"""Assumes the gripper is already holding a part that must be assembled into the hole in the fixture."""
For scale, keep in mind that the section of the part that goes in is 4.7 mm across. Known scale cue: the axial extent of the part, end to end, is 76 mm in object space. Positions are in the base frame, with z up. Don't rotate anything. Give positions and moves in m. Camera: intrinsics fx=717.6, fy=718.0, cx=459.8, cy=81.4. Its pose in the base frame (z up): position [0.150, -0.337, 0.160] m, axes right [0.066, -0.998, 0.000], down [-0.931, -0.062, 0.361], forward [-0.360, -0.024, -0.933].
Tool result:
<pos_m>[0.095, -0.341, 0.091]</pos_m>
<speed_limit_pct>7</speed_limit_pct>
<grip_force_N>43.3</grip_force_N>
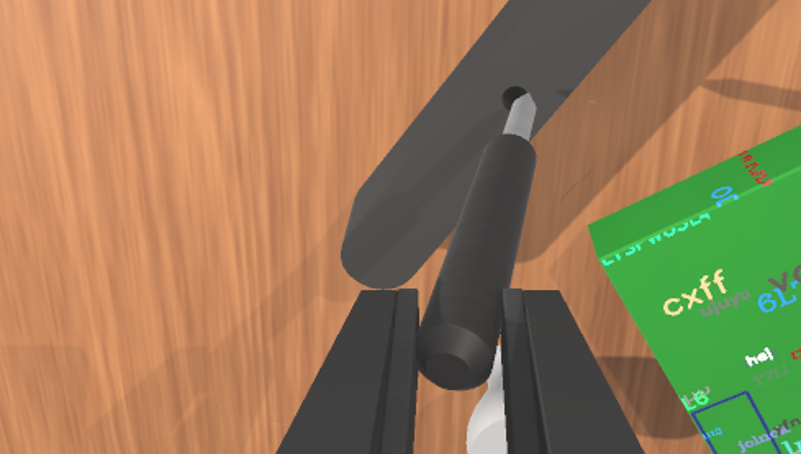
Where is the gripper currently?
[0.095, -0.341, 0.091]
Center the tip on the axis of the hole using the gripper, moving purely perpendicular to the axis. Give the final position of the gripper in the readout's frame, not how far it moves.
[0.092, -0.339, 0.091]
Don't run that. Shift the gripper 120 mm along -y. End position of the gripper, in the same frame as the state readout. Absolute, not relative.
[0.095, -0.461, 0.091]
